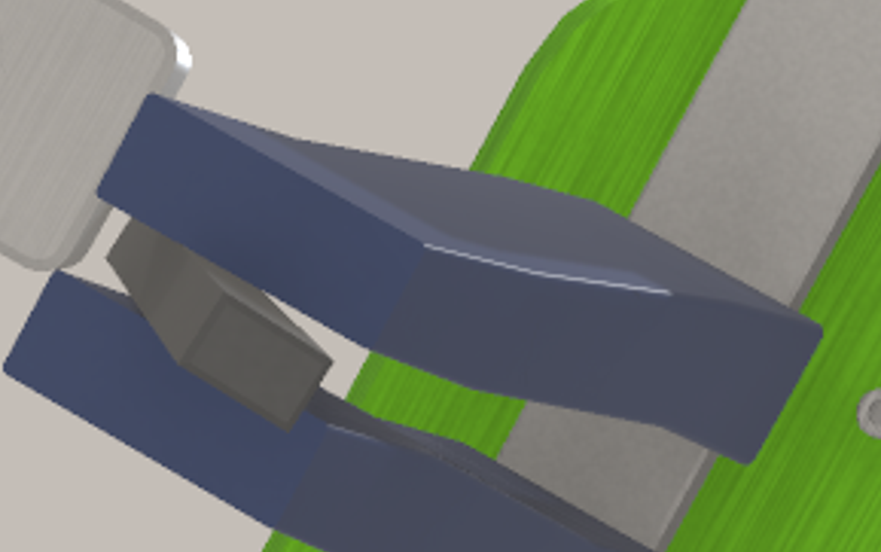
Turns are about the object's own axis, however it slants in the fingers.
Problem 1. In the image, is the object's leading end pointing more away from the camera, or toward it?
Toward
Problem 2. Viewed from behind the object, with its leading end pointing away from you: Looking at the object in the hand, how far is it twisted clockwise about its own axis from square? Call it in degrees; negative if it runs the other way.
-4
